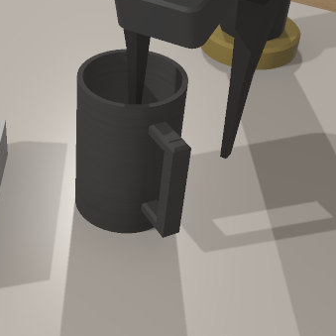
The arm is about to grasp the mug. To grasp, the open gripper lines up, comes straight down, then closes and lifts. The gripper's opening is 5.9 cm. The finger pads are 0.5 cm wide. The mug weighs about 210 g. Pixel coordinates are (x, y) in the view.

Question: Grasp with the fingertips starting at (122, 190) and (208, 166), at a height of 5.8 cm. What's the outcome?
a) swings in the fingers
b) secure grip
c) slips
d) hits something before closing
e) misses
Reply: b
